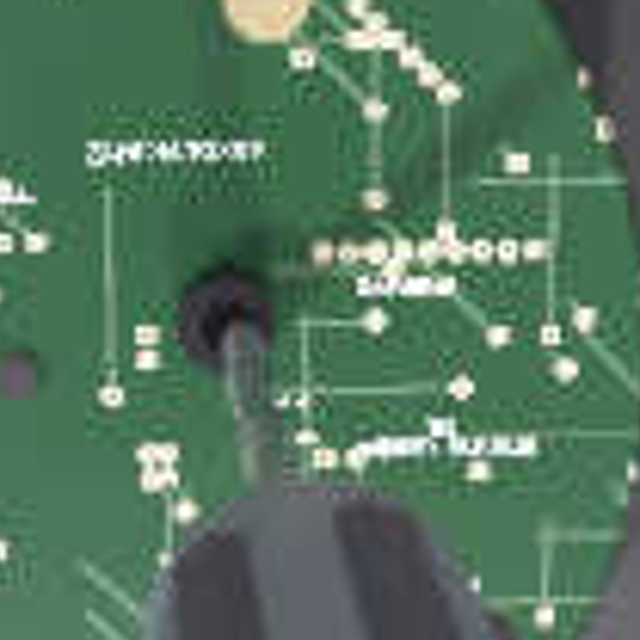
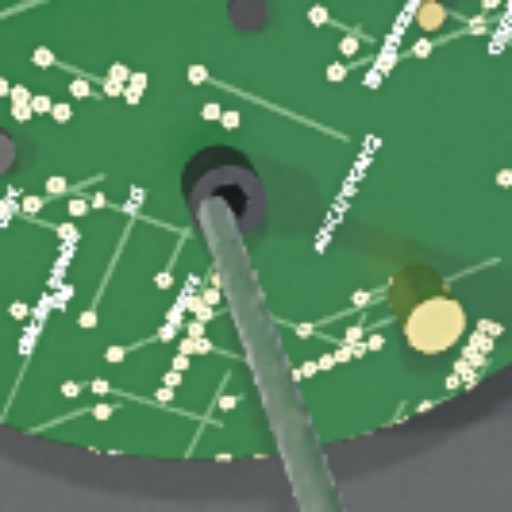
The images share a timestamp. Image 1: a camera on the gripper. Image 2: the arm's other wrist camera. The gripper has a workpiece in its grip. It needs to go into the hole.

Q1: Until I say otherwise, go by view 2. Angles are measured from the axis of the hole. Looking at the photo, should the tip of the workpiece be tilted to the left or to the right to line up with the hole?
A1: To the left.
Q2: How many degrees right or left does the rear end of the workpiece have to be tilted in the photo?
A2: 2° right.
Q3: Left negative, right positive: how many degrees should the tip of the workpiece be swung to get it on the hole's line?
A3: -2°
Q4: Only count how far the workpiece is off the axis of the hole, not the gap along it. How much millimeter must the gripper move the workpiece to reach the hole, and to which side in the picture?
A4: 1.8 mm to the right
